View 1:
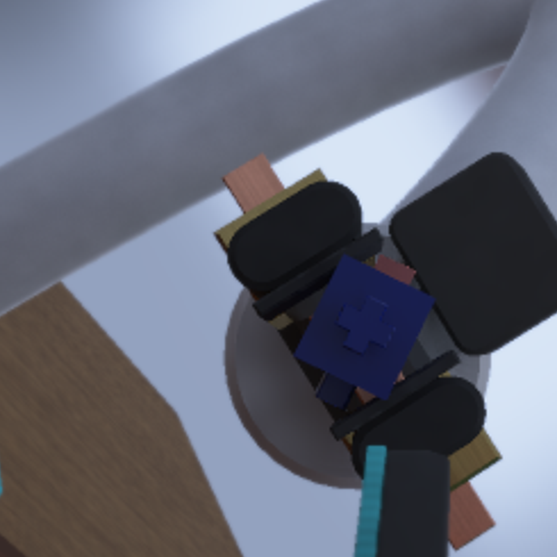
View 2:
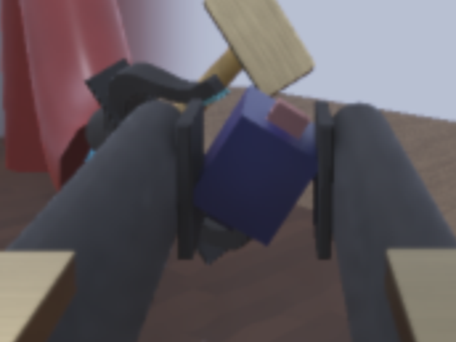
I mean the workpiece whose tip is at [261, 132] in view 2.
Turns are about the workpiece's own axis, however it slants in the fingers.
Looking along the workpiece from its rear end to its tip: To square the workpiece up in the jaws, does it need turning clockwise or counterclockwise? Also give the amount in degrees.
32° counterclockwise

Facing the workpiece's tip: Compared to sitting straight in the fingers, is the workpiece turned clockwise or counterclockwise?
counterclockwise

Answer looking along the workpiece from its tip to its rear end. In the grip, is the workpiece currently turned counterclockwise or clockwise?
counterclockwise
